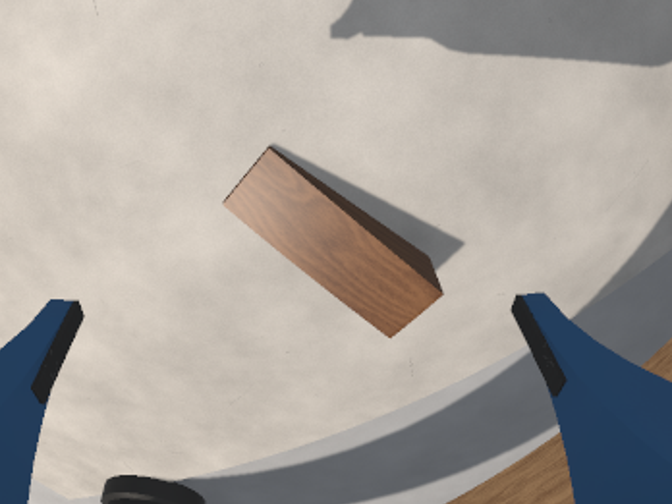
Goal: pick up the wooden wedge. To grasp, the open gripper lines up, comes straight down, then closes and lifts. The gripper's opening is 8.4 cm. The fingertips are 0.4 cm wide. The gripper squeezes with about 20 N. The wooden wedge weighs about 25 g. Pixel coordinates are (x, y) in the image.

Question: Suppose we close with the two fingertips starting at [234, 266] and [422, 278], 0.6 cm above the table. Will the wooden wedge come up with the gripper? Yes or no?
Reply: No
